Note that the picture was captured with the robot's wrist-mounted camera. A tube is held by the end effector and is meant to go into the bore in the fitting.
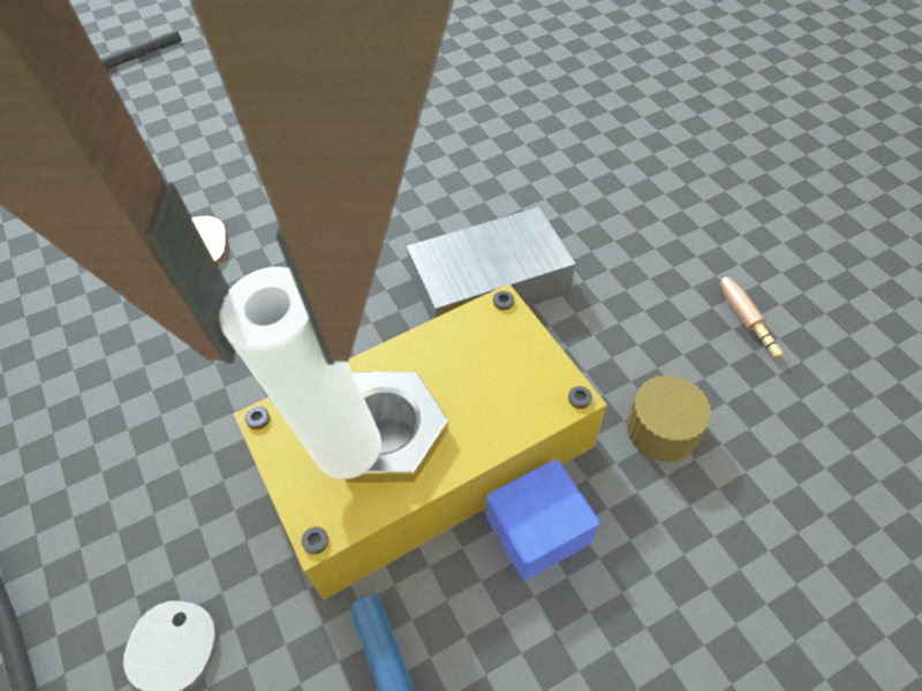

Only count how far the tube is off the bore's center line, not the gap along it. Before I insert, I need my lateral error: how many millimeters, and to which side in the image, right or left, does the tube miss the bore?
10.7 mm, left
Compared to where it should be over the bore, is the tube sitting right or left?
left
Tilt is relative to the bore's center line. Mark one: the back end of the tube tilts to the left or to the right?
left
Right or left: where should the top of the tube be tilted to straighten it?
right
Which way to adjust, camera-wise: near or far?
Far.
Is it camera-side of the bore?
Yes.
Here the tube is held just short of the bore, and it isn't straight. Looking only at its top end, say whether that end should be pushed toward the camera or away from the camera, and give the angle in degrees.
Away from the camera, 3°
